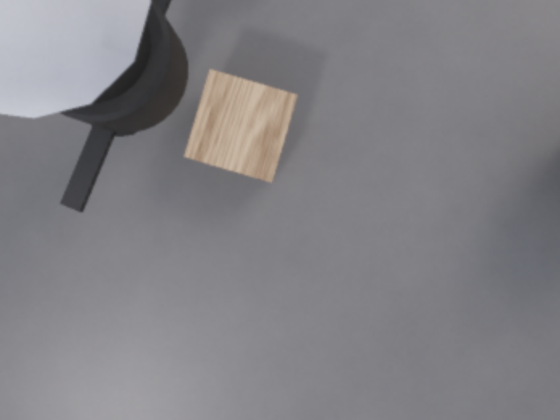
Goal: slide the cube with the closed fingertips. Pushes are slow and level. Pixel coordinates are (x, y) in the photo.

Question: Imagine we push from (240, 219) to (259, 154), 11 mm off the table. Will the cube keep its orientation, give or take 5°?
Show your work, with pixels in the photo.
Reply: In the photo, it goes mostly up.
The center of mass is at (242, 129).
The push's line passes right of the center of mass.
Pushing up, right of the center of mass, turns it counterclockwise.
Answer: No
